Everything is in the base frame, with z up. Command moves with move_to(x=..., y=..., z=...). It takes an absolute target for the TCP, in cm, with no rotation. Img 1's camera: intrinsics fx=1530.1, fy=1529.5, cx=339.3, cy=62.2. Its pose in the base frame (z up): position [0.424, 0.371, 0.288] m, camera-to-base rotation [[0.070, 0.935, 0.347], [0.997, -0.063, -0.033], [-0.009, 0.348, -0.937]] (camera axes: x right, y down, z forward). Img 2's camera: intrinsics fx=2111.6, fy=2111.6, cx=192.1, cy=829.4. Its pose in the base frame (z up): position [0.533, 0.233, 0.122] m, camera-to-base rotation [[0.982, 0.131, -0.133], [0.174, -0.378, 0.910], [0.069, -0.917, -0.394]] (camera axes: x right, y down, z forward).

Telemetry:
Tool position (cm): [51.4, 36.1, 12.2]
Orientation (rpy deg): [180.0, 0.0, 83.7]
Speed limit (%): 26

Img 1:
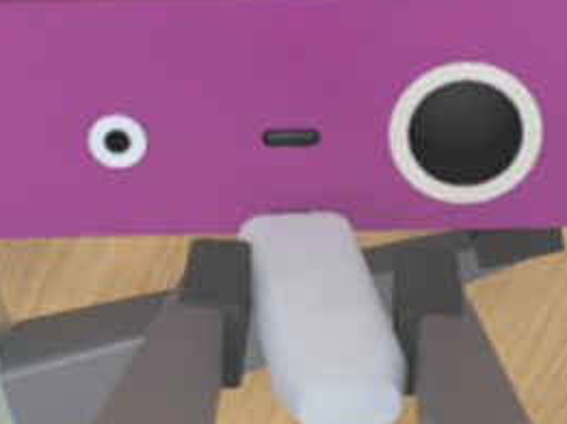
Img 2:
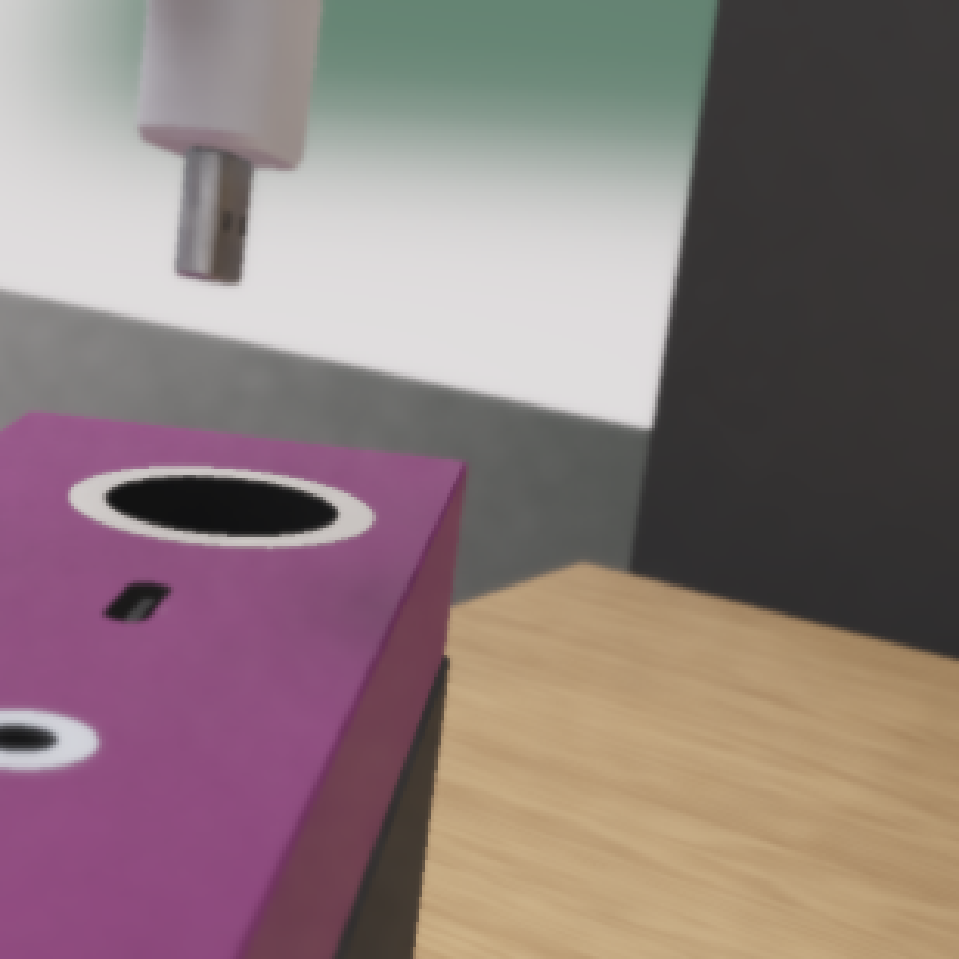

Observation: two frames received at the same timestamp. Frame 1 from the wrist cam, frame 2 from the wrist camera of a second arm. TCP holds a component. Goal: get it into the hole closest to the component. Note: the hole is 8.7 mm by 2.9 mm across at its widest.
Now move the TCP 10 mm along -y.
move_to(x=51.4, y=35.1, z=12.2)
